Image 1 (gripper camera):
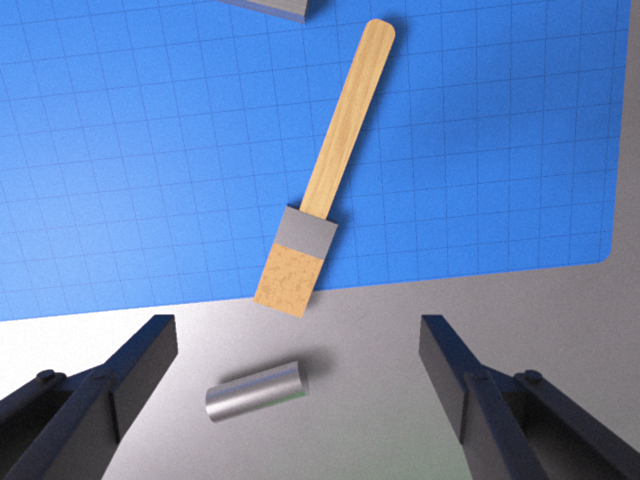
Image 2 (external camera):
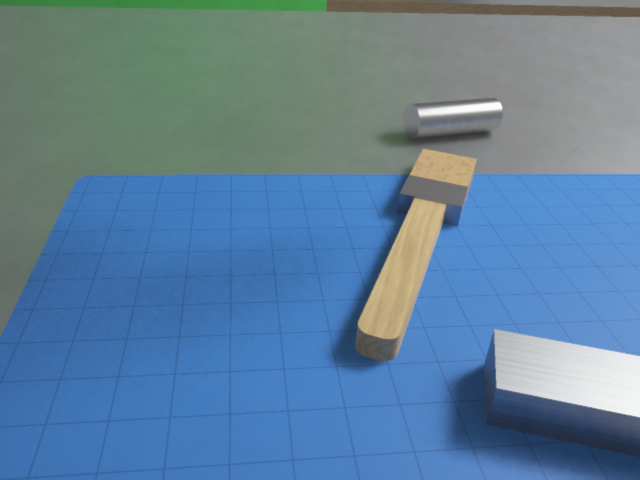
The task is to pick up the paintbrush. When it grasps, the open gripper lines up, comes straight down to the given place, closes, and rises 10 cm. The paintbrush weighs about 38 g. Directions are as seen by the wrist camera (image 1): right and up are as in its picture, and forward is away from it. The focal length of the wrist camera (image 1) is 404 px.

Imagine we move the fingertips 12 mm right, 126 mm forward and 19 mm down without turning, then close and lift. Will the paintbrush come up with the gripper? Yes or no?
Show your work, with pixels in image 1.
Open fingertips: (256, 319) and (392, 319)
Their height above the table: 8 mm
Way in: clear.
The fingers overlap it by 4 mm from their tips.
They only catch its edge, so the first finger pushes it aside.
Answer: No
